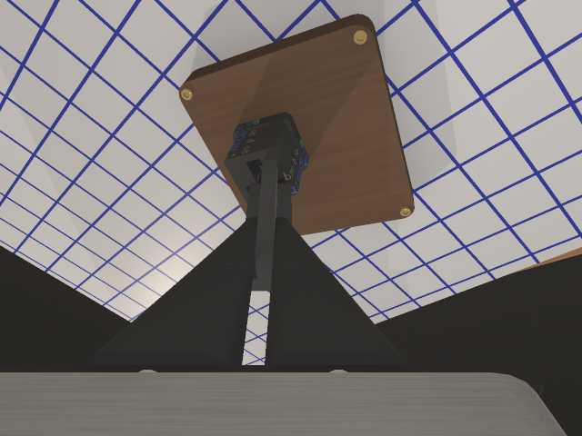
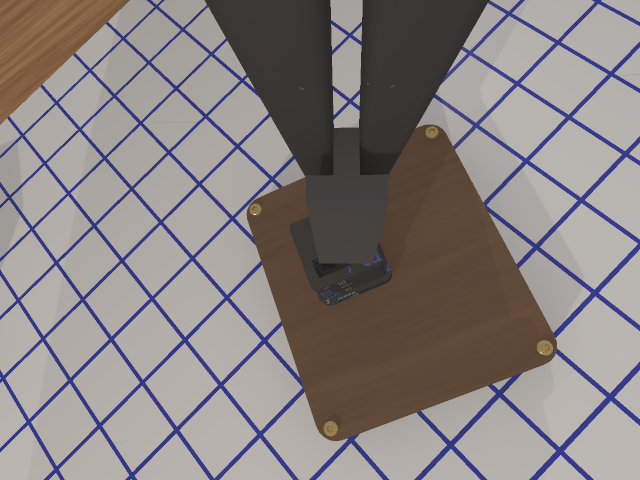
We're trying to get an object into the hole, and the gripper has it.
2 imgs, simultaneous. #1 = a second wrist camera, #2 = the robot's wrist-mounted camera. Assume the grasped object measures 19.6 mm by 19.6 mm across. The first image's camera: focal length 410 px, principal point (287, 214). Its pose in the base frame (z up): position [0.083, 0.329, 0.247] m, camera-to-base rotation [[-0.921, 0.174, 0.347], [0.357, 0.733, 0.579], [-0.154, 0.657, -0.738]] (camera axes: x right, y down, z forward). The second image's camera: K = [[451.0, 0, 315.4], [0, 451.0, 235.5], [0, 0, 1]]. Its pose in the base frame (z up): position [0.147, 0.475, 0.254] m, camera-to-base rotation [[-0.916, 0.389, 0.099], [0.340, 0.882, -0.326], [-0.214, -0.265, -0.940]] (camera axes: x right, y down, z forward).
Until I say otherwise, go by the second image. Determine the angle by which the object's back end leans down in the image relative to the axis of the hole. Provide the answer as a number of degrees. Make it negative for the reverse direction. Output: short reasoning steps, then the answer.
Tip at (346, 237)
50 mm back along its center line: (346, 180)
If it were straight, that would be at (317, 188)
The difference has a component of 6.6 px up in the image
At about 3.53 px/mm, that's 6.6 / 3.53 = 1.9 mm
Its back end leans asin(1.9 / 50) = 2° that way, so its tip points down in the image
Final answer: -2

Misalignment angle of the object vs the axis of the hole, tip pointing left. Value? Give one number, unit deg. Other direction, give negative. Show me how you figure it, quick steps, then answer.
Tip at (346, 237)
50 mm back along its center line: (346, 180)
If it were straight, that would be at (317, 188)
The difference has a component of 28.9 px right
At about 3.75 px/mm, that's 28.9 / 3.75 = 7.7 mm
Its back end leans asin(7.7 / 50) = 9° that way, so its tip points left
Final answer: 9

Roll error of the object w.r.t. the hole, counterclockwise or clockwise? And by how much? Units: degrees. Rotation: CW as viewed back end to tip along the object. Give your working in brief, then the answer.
Across its tip, its midline runs from (319, 237) to (372, 237)
Matched to the hole, that would run from (321, 246) to (370, 228)
So it's rolled about 21° clockwise
Final answer: clockwise, 21°

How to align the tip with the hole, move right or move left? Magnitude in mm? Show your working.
Tip at (346, 237), hole at (334, 243)
Gap along the axis ≈ 1.5 mm
Pushed straight in, it lands at (346, 238)
Its miss has a component of 12.6 px right
Scale that way ≈ 2.66 px/mm
Offset = 12.6 / 2.66 = 4.7 mm
Final answer: left, 4.7 mm

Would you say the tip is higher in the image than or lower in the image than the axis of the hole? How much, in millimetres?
higher, 1.6 mm

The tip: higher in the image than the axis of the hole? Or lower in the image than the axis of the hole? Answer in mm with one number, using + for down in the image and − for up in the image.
-1.6
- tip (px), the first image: (270, 177)
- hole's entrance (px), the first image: (261, 177)
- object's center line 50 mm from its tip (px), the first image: (266, 253)
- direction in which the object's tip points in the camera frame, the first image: [0.00, -0.64, 0.77]
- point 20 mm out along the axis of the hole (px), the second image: (323, 228)
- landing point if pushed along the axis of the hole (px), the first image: (271, 175)

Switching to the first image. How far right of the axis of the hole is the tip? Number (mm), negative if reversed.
4.1

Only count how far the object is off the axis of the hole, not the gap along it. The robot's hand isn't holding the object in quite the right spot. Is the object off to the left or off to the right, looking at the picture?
It's off to the right.
